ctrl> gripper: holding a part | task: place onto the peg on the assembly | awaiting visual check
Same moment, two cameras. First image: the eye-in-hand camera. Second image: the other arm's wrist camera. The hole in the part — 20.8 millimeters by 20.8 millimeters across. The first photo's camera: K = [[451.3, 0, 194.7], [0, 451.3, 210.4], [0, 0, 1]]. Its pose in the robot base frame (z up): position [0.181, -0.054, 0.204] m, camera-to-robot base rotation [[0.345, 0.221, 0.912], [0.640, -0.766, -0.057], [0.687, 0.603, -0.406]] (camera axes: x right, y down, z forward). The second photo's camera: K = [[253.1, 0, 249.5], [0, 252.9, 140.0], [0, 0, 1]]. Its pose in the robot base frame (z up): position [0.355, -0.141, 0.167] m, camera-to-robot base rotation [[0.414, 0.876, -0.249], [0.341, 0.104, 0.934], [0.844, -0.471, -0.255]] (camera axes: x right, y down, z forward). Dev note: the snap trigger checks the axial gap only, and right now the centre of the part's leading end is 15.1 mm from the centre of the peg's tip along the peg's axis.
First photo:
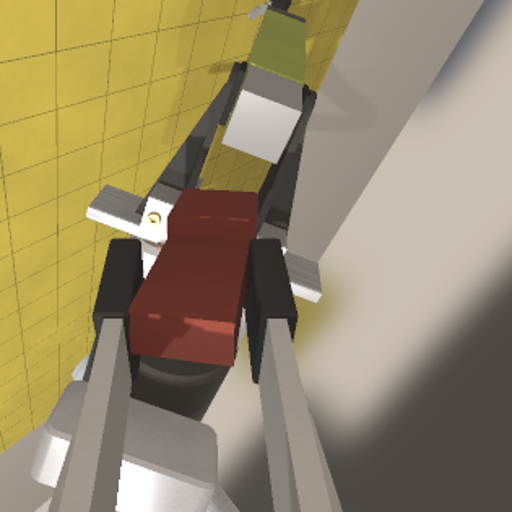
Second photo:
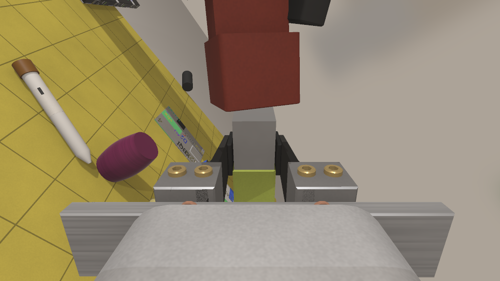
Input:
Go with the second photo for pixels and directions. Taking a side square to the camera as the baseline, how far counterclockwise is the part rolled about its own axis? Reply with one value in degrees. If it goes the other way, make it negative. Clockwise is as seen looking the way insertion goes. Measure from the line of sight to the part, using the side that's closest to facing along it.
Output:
19.4

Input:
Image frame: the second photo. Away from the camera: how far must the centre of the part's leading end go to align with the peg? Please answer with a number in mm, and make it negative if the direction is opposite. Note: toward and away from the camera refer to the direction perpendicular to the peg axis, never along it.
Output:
30.5

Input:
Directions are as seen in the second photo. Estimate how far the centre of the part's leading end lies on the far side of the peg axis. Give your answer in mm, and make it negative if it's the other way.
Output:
-30.5

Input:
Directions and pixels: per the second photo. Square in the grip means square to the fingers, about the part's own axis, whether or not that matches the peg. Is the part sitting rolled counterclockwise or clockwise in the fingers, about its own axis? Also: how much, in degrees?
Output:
1.0 deg counterclockwise

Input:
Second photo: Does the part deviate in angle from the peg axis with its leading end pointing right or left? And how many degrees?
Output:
3.2 deg right

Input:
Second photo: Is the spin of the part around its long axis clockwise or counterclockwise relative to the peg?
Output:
Counterclockwise

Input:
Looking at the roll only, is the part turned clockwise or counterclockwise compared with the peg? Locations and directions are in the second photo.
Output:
Counterclockwise

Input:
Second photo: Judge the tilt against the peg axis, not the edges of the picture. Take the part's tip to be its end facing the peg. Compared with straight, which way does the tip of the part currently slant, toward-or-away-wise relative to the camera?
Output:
Toward the camera

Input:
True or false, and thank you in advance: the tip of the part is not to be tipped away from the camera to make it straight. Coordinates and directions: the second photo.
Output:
False
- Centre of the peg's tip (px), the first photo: (260, 128)
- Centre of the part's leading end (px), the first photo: (219, 224)
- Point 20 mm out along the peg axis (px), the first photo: (254, 157)
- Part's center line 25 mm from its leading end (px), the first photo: (206, 262)
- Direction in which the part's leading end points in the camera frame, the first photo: [0.19, -0.40, 0.90]
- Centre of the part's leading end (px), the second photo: (251, 103)
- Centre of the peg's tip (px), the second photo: (254, 113)
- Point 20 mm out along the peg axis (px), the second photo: (254, 71)
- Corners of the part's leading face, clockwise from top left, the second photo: (209, 103), (270, 96), (302, 103), (225, 112)
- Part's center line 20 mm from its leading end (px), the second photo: (248, 41)
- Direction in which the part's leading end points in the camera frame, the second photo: [0.06, 0.96, 0.28]
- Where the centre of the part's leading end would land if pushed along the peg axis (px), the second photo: (252, 142)
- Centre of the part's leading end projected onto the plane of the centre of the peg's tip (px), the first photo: (226, 200)

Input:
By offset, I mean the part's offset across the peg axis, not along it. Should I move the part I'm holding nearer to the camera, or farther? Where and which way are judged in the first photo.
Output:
I should move it nearer.
